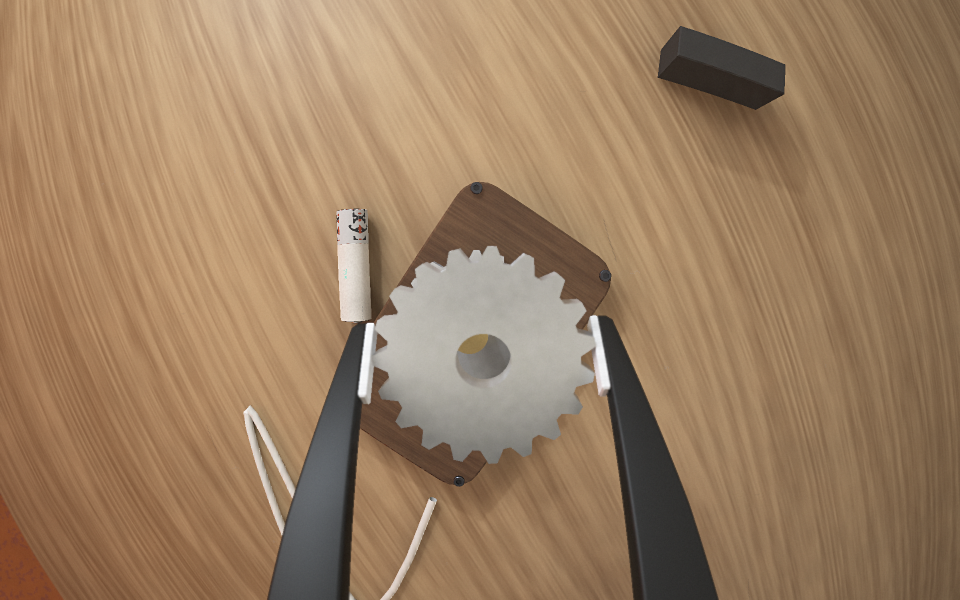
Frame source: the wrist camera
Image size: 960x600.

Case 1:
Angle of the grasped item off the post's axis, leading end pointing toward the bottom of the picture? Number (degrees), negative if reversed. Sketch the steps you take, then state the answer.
Leading end at (484, 353)
10 mm back along its center line: (483, 362)
If it were straight, that would be at (483, 361)
The difference has a component of 1.5 px toward the bottom of the picture
At about 3.66 px/mm, that's 1.5 / 3.66 = 0.4 mm
Its back end leans asin(0.4 / 10) = 2° that way, so its leading end points toward the top of the picture
So: -2
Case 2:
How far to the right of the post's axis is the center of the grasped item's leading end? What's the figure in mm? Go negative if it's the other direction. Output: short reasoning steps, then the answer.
Leading end at (484, 353), post at (469, 335)
Gap along the axis ≈ 35.2 mm
Pushed straight on, it lands at (486, 334)
Its miss has a component of 17.3 px to the right
Scale that way ≈ 2.8 px/mm
Offset = 17.3 / 2.8 = 6.2 mm
So: 6.2
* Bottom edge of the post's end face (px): (469, 353)
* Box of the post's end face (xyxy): [450, 316, 488, 353]
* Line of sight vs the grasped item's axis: 14 degrees
